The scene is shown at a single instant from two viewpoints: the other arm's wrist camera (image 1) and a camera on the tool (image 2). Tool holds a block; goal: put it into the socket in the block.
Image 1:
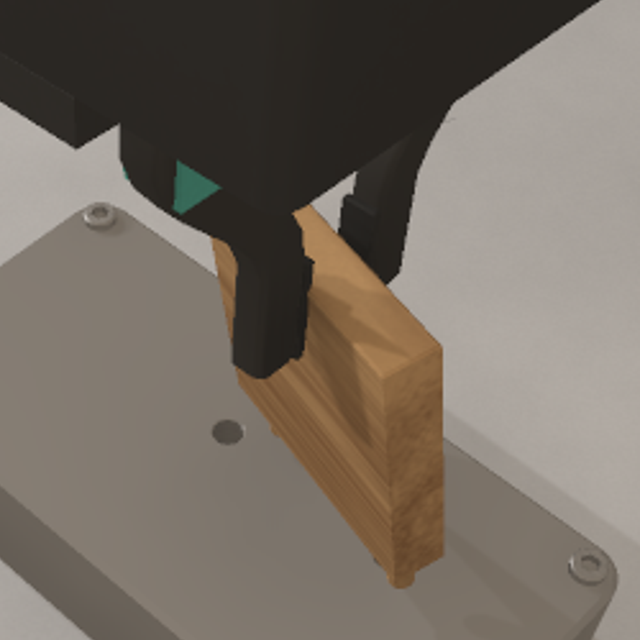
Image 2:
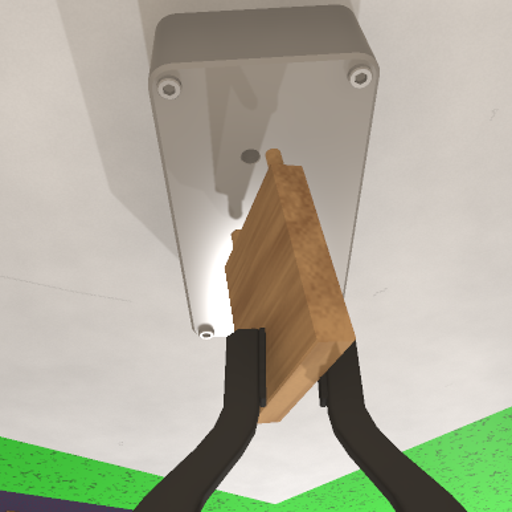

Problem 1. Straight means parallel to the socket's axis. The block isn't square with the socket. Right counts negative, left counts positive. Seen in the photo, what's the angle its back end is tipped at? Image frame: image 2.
-5°

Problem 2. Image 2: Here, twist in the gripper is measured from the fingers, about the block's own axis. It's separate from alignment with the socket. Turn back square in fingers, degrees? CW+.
-18°

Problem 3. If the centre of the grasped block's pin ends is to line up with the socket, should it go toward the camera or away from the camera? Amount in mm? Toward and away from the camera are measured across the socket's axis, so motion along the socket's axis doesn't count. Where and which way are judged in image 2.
Away, 6.7 mm

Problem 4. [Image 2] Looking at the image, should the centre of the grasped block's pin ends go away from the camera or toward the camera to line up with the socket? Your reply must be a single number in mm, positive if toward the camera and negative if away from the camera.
-6.7

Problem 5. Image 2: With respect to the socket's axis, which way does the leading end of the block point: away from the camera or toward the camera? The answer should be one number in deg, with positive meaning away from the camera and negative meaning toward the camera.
-7

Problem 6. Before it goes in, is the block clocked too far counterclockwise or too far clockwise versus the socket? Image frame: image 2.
clockwise

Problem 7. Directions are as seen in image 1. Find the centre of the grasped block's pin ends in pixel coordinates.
(339, 501)

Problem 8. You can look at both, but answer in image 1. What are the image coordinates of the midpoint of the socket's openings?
(306, 491)

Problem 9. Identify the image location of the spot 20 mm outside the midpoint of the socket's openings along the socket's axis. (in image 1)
(316, 415)

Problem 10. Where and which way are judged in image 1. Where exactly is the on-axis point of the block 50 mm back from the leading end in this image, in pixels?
(315, 278)

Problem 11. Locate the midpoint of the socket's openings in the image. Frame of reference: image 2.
(252, 202)

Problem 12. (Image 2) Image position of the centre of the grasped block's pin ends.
(253, 195)

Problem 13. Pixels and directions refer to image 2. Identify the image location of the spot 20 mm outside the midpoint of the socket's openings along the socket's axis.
(257, 253)

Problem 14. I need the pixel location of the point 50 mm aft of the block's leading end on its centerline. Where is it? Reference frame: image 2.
(291, 364)

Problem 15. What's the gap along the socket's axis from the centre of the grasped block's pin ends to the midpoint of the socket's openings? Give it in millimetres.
4.3 mm

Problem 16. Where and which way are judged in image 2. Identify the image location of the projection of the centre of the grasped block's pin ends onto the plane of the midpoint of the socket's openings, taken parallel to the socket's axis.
(252, 185)

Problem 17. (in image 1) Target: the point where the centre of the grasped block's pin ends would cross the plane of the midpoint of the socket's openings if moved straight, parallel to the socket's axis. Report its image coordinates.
(337, 516)
